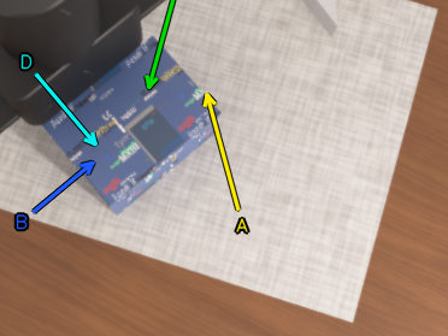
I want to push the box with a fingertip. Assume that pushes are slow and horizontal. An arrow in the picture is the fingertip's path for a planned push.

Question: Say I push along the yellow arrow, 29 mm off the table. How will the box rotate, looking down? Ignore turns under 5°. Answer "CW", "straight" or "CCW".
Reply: CCW

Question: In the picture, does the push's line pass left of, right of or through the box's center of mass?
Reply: Right of it

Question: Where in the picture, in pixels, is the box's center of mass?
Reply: (134, 128)
